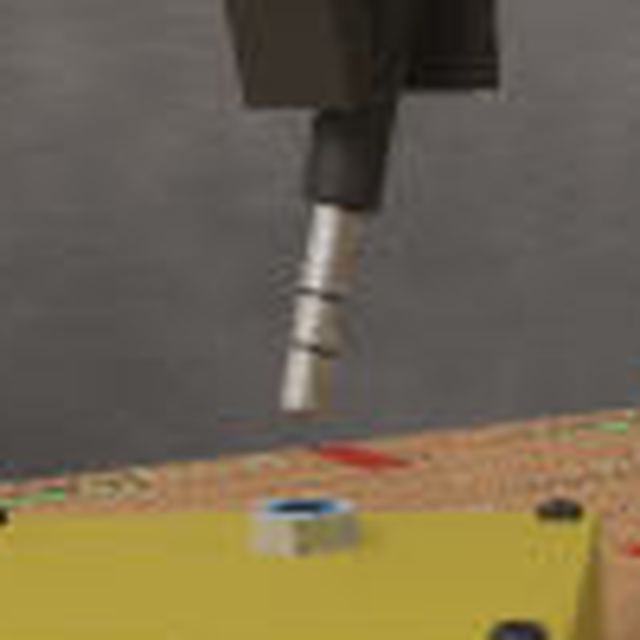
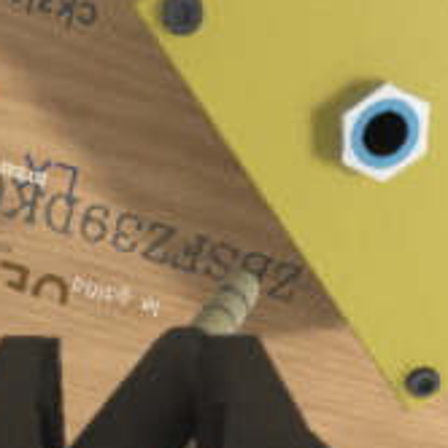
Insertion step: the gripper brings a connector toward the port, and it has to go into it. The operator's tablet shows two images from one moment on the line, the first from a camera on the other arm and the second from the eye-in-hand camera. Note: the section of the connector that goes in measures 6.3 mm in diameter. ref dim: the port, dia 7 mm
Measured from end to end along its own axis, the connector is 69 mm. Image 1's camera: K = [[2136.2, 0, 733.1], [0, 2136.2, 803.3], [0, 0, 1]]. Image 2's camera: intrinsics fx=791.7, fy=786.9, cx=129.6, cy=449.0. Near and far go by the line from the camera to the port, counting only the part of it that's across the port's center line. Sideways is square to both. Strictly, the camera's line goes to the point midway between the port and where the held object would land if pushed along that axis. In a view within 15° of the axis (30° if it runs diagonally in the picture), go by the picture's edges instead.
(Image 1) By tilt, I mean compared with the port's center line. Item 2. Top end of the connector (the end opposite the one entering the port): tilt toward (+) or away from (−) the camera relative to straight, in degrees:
-11°
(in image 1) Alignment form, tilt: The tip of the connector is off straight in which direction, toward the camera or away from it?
The tip is off straight by 11° toward the camera.
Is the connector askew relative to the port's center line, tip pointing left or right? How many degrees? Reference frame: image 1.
14° left
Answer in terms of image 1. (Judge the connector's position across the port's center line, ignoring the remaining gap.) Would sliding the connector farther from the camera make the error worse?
Yes
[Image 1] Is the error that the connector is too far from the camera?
Yes
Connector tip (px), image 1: [301, 416]
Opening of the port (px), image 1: [302, 507]
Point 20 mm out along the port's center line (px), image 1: [291, 351]
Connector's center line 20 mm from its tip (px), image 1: [326, 275]
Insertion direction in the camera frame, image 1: [0.01, 0.94, 0.33]
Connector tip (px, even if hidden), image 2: [241, 286]
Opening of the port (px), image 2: [385, 134]
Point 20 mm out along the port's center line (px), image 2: [417, 169]
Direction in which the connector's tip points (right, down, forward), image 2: [0.35, -0.51, 0.79]
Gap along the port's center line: 7 mm
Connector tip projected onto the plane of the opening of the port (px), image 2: [238, 270]
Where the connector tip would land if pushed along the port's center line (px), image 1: [304, 464]
